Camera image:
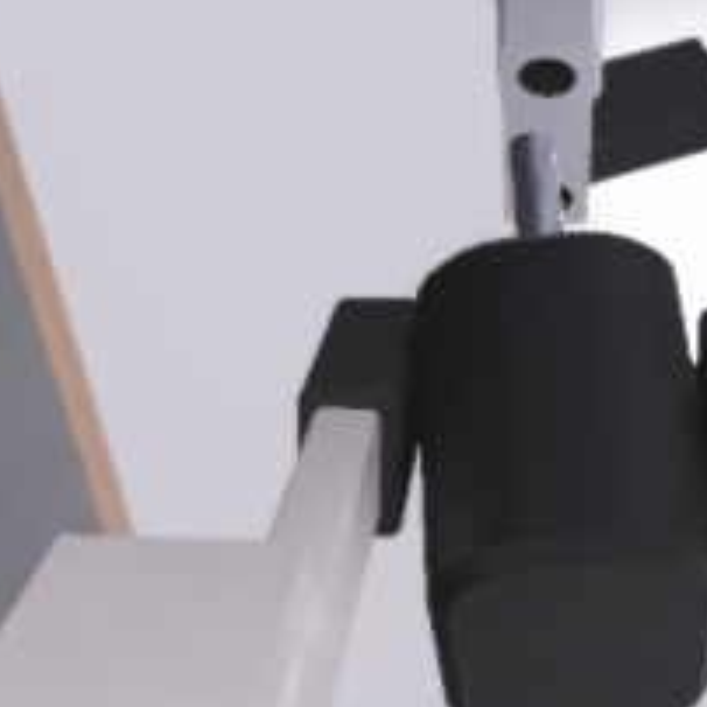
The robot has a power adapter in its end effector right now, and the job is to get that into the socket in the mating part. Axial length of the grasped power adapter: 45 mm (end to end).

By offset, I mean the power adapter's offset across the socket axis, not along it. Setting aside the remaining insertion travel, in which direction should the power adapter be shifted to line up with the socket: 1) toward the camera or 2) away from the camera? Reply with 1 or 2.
1
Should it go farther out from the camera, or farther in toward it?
Farther in toward the camera, 2.5 mm.
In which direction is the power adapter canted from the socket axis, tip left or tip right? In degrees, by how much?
left, 7°
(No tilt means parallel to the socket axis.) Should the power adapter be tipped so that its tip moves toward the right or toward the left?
Its tip should move toward the right.
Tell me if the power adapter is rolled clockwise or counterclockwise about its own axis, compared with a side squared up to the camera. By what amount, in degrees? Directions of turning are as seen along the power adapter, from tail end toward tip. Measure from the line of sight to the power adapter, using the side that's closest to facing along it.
clockwise, 2°
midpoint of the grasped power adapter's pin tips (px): [533, 202]
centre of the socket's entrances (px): [546, 140]
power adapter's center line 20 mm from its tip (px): [552, 381]
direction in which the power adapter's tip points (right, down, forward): [-0.09, -0.72, 0.69]
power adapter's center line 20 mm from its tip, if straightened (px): [526, 381]
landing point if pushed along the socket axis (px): [535, 156]
